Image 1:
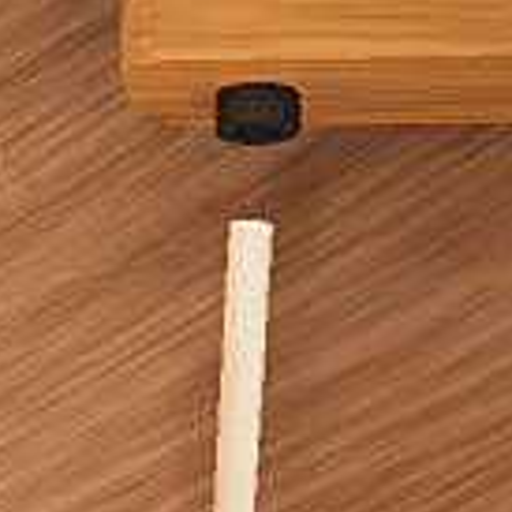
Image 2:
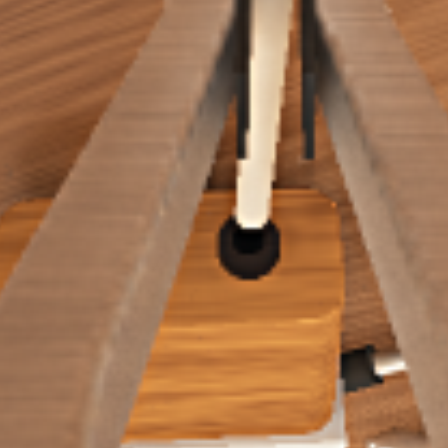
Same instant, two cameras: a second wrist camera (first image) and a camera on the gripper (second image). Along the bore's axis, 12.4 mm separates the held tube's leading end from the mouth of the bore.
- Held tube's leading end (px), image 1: x=251, y=225
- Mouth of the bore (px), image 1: x=257, y=132
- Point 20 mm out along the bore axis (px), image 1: x=255, y=285
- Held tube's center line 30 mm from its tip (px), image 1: x=237, y=443
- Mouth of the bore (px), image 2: x=248, y=239
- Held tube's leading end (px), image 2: x=251, y=214
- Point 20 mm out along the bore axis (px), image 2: x=246, y=184
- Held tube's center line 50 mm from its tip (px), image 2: x=266, y=56
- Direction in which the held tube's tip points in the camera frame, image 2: [-0.06, 0.65, 0.75]
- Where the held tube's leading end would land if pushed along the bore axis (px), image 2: x=252, y=247
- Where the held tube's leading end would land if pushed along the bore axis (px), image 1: x=251, y=129
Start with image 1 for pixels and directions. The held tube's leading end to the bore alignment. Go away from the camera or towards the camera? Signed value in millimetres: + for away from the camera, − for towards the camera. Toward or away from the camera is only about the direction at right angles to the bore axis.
1.6
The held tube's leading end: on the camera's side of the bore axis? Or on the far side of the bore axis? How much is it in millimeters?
Camera's side, 1.6 mm
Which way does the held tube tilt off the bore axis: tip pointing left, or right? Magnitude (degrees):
Right, 3 deg
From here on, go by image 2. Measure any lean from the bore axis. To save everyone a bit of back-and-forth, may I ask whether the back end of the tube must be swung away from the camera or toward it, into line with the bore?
Away
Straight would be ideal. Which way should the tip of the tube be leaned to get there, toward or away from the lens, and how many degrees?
Toward the lens, 2°
